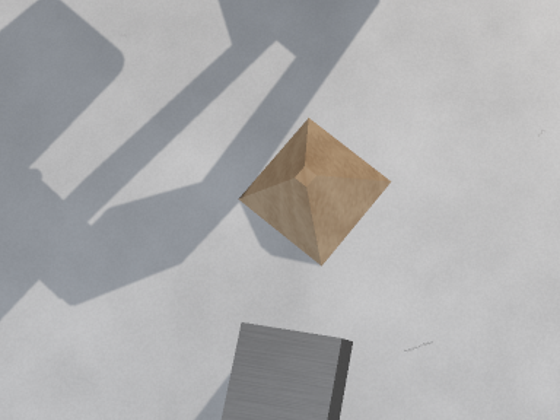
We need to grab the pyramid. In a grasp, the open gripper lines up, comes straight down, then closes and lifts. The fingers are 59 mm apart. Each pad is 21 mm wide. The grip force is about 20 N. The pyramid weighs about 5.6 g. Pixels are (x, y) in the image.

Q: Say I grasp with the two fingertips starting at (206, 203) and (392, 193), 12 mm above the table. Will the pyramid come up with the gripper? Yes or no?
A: No
